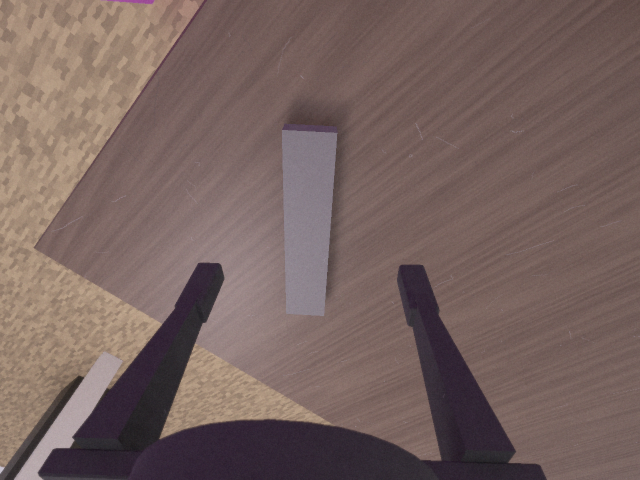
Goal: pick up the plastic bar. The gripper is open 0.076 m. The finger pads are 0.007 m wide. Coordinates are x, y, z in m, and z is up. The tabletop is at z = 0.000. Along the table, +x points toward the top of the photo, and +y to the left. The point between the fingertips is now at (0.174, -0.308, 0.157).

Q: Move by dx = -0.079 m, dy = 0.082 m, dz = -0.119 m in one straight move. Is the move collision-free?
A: Yes.
